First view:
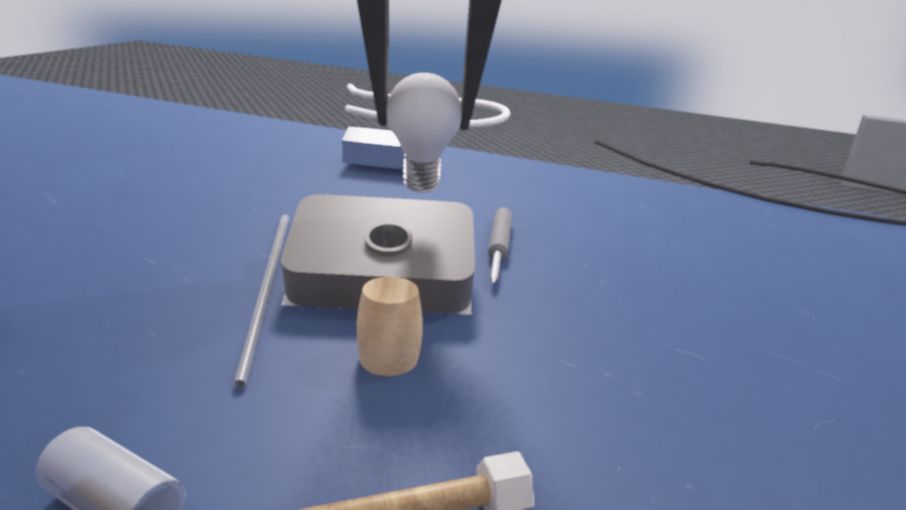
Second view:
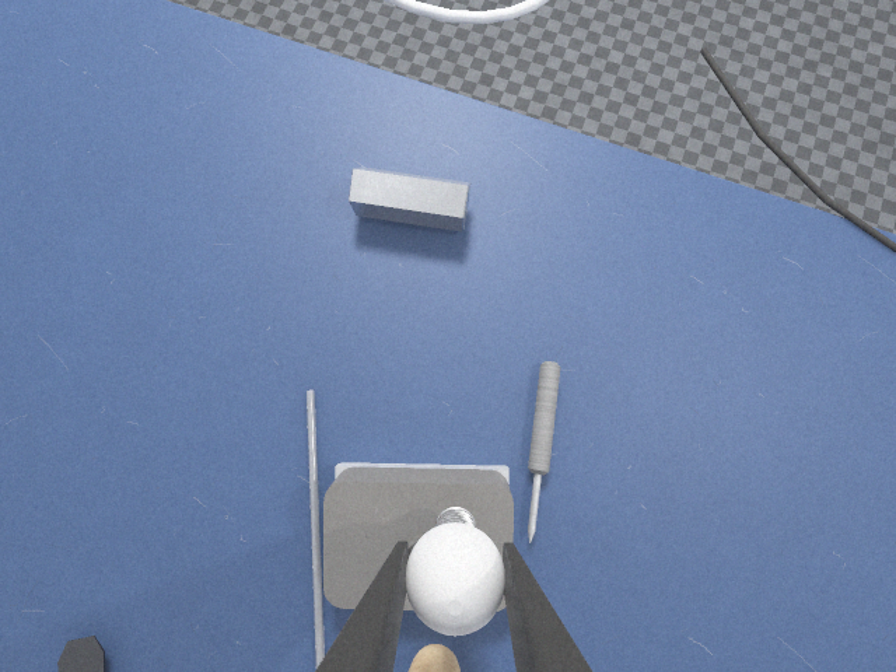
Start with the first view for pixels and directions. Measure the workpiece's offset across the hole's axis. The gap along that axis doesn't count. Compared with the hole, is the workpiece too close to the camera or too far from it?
Too far

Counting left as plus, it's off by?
-14.7 mm
